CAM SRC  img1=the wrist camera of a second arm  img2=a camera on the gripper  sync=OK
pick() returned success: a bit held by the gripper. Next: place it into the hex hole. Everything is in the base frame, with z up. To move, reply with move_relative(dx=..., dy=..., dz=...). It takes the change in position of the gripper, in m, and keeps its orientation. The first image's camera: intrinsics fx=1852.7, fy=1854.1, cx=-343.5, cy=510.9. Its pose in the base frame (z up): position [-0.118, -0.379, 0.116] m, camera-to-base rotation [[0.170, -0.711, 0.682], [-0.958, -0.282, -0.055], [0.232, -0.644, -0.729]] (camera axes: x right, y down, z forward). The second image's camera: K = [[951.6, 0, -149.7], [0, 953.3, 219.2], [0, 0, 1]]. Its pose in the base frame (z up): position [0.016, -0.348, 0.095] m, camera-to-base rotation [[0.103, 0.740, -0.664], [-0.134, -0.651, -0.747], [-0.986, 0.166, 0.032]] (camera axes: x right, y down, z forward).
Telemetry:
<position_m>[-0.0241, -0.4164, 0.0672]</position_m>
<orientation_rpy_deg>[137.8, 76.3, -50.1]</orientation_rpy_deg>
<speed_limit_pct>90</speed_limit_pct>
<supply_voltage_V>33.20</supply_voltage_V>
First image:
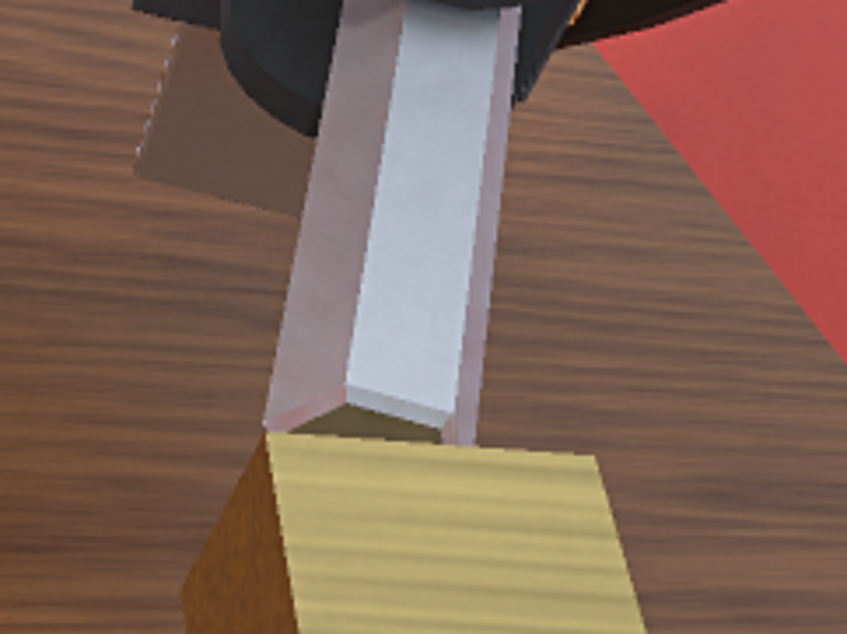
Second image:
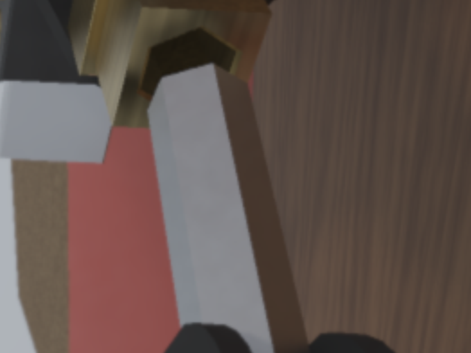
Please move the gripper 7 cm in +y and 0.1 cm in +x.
move_relative(dx=0.0010, dy=0.0700, dz=0.0000)
